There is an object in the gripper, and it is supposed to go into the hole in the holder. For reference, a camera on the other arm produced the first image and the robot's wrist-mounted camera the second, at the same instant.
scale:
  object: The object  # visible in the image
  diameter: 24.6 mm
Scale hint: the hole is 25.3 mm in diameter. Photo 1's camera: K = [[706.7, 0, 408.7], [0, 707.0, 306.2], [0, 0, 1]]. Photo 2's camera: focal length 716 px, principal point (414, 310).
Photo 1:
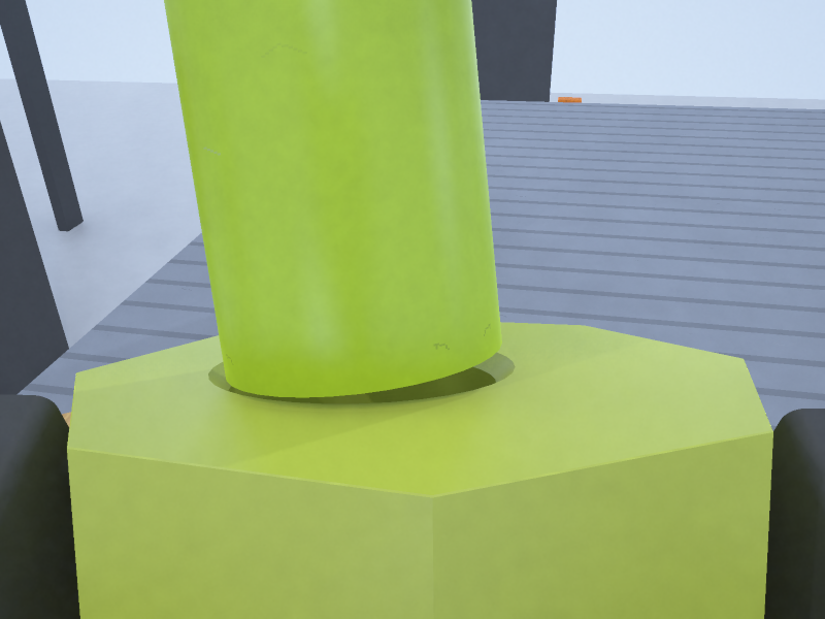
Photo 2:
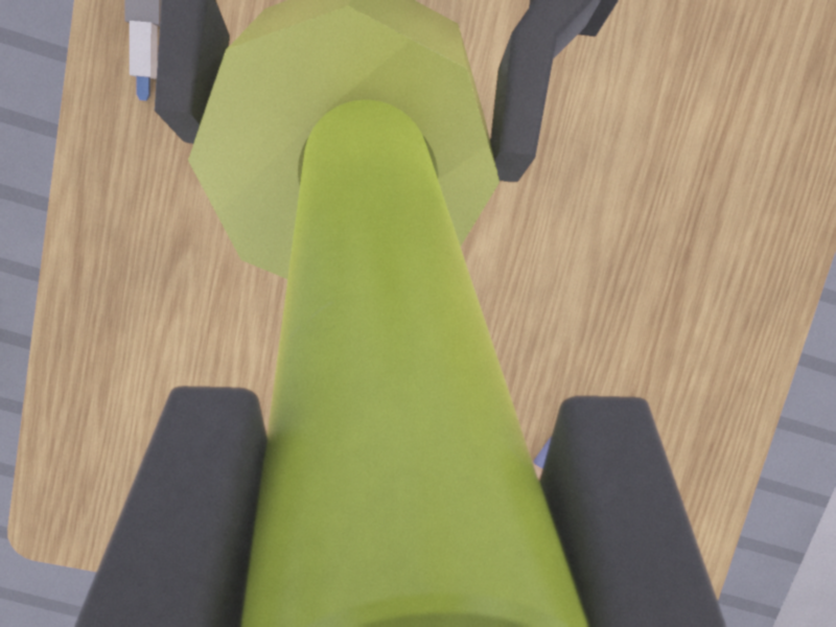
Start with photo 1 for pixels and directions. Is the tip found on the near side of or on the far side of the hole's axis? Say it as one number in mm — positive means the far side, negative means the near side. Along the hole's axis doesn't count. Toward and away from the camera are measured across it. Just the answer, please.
-4.1
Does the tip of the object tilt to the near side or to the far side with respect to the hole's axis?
Far side
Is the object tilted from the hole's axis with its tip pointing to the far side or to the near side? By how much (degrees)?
Far side, 2.9 degrees
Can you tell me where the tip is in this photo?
(364, 353)
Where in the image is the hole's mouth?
(363, 364)
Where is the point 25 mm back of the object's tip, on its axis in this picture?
(328, 63)
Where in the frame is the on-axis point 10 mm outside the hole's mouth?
(361, 260)
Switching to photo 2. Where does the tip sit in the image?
(366, 162)
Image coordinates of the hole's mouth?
(368, 177)
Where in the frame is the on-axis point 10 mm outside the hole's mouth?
(364, 198)
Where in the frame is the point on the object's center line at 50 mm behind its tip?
(378, 280)
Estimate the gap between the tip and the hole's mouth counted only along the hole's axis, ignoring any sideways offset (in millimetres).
1.9 mm
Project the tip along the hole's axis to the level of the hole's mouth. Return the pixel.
(367, 158)
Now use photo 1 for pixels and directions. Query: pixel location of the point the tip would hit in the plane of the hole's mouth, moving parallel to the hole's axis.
(365, 373)
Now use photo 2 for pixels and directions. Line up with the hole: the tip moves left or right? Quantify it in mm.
Right, 0.8 mm
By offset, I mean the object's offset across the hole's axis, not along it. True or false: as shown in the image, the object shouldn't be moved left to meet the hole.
True
